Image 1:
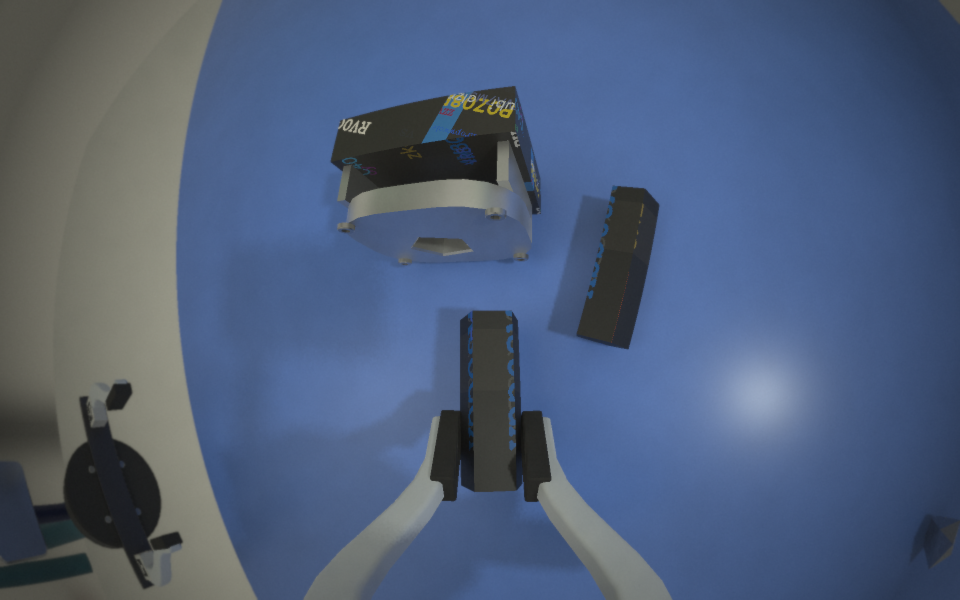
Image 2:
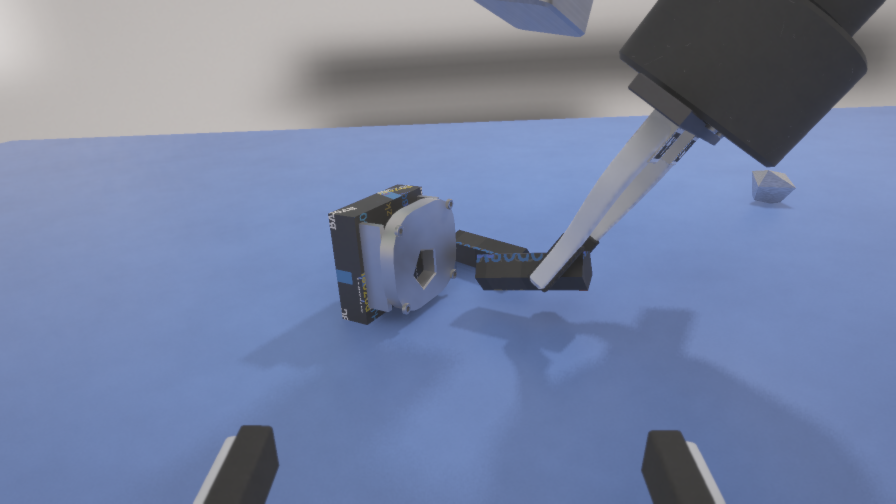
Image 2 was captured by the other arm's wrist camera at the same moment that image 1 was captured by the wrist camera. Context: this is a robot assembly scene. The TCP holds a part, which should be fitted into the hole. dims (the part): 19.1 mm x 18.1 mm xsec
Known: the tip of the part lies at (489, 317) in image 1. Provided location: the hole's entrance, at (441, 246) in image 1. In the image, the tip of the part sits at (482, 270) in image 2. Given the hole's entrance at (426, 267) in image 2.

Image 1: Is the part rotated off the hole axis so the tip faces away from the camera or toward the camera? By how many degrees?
Away, 10°
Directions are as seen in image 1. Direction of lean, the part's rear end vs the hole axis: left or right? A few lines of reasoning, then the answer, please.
Tip at (489, 317)
50 mm back along its center line: (492, 478)
If it were straight, that would be at (484, 472)
The difference has a component of 6.6 px right
At about 3.23 px/mm, that's 6.6 / 3.23 = 2.0 mm
Its rear end leans asin(2.0 / 50) = 2° that way, so its tip points left
Answer: Right
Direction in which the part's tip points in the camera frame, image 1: [-0.02, -0.95, 0.32]
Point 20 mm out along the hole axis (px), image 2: (461, 273)
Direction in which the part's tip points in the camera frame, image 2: [-0.88, 0.03, 0.47]
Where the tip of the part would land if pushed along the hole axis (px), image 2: (443, 263)
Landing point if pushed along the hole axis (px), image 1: (492, 248)
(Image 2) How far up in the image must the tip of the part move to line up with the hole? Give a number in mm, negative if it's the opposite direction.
-3.4
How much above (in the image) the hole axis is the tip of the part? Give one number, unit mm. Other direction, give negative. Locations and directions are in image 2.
3.4
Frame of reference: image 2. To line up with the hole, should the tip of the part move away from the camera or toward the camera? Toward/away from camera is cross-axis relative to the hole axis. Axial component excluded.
Toward
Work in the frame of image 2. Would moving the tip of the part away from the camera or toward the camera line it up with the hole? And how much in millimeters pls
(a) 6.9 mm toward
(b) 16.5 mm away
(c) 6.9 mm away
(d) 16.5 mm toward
d
